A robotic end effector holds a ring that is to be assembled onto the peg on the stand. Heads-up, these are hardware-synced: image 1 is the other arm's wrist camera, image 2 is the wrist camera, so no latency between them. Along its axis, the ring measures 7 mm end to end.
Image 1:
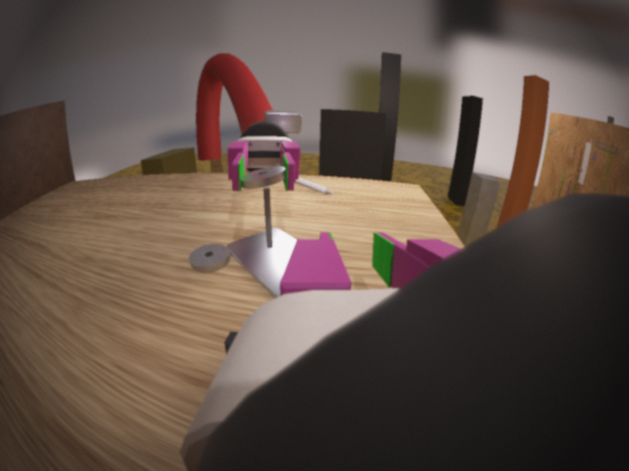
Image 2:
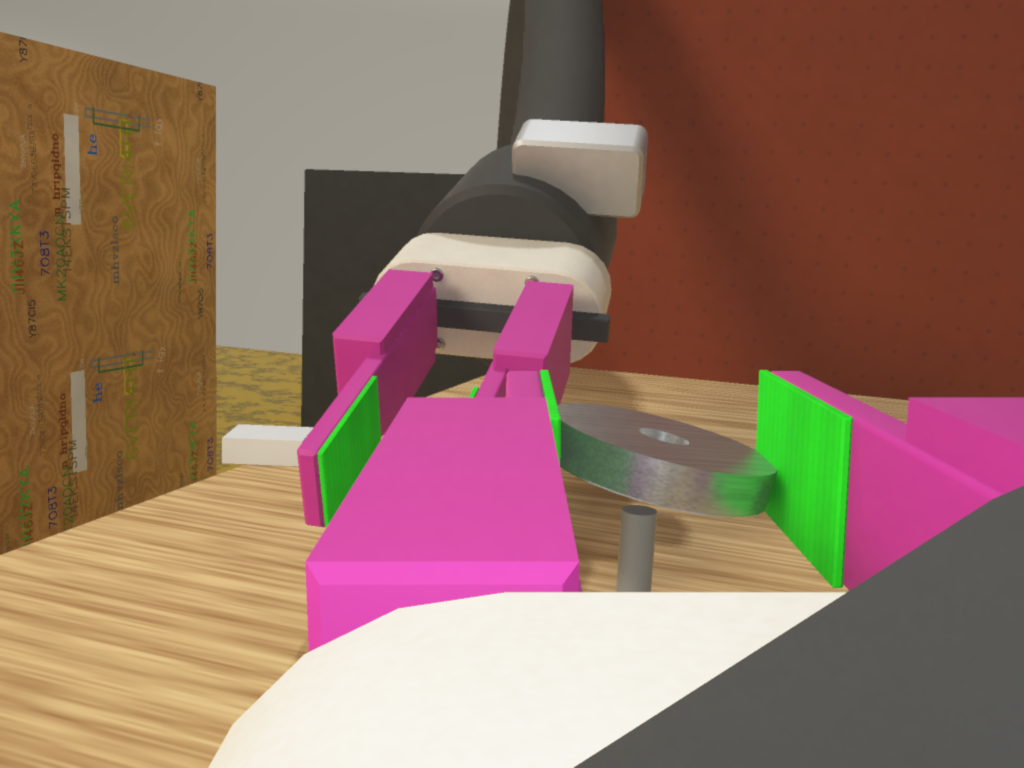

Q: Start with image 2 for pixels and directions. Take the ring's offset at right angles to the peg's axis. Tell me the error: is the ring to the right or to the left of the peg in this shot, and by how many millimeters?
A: To the right, 1.9 millimeters
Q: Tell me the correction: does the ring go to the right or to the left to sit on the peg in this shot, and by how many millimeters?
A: To the left, 1.9 millimeters
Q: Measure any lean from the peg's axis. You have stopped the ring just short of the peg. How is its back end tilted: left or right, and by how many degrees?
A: Right, 10°
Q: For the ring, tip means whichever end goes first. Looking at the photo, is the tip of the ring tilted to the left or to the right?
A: To the left.
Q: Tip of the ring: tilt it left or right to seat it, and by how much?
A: Right by 10°
